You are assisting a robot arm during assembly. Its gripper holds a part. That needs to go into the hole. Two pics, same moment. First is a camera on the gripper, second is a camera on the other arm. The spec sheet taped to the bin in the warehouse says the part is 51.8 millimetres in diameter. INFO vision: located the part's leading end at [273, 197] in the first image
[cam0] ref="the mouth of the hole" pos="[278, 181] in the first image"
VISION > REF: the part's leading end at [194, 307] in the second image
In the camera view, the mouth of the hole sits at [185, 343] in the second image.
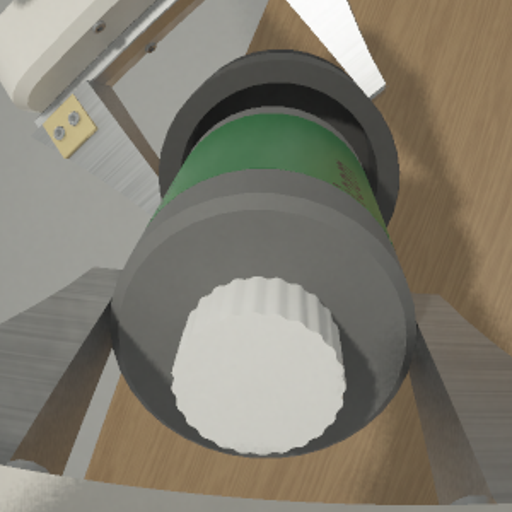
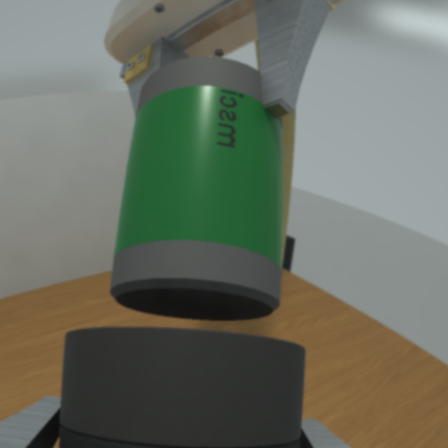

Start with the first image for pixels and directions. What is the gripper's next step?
It's lined up and straight, so slide it straight in.
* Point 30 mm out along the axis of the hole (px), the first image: [277, 214]
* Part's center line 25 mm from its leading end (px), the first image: [270, 229]
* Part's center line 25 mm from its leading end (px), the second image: [200, 231]
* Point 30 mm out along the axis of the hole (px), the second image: [191, 248]
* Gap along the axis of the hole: 11 mm
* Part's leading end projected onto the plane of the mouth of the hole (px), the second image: [191, 344]
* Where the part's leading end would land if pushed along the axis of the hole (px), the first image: [273, 186]
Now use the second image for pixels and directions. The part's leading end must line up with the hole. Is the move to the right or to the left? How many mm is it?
2 mm left
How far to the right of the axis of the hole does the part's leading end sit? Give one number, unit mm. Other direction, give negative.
2
